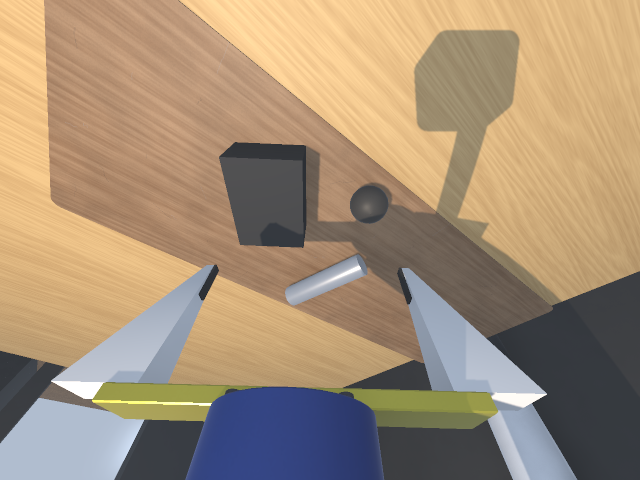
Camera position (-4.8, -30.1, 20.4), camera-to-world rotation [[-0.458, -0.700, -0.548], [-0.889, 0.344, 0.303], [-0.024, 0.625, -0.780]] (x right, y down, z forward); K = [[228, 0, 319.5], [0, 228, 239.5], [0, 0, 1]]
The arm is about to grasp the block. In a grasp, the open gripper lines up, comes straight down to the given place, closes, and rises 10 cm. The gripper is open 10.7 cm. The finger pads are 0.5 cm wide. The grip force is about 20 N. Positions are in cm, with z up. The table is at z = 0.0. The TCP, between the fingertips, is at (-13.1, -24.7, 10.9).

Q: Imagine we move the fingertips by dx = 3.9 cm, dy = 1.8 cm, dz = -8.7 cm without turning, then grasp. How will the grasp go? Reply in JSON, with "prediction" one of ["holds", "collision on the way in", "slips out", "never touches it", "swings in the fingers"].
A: {"prediction": "holds"}
